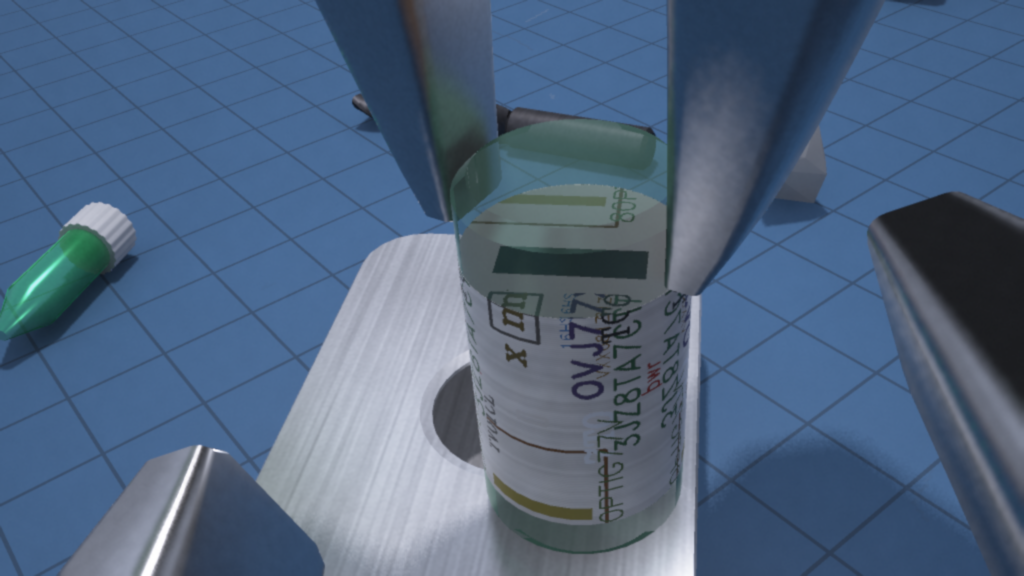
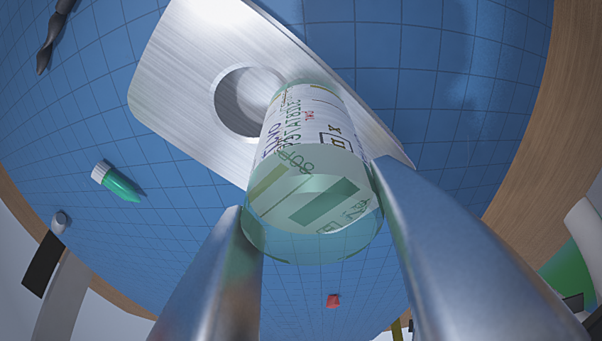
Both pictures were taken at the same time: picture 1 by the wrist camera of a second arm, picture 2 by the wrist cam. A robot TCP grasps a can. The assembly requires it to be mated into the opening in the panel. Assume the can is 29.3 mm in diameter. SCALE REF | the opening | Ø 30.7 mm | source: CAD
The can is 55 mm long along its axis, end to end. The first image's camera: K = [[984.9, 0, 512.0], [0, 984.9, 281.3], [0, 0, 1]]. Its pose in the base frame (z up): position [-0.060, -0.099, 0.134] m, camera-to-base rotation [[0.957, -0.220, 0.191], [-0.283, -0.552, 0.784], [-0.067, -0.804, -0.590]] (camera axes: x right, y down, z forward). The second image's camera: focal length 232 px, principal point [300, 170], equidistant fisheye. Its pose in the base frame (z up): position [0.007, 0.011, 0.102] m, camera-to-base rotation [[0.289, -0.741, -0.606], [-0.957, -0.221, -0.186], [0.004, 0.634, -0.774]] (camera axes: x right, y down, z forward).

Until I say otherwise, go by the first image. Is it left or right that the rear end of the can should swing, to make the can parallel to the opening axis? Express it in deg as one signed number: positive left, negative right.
0
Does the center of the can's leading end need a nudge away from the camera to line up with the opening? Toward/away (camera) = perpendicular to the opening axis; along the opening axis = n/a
Yes
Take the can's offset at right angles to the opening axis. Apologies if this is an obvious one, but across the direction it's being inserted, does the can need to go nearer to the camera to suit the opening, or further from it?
further
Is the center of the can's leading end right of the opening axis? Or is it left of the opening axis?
Right
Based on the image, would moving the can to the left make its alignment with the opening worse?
No
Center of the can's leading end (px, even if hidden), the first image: [583, 483]
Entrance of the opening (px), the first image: [522, 402]
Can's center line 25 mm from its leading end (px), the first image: [578, 358]
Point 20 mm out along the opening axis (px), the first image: [514, 308]
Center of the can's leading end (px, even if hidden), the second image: [306, 113]
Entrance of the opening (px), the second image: [250, 105]
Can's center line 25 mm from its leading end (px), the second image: [308, 150]
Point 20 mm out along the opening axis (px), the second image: [238, 131]
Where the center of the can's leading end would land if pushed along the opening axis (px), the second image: [306, 112]
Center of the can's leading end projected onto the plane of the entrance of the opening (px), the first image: [583, 489]
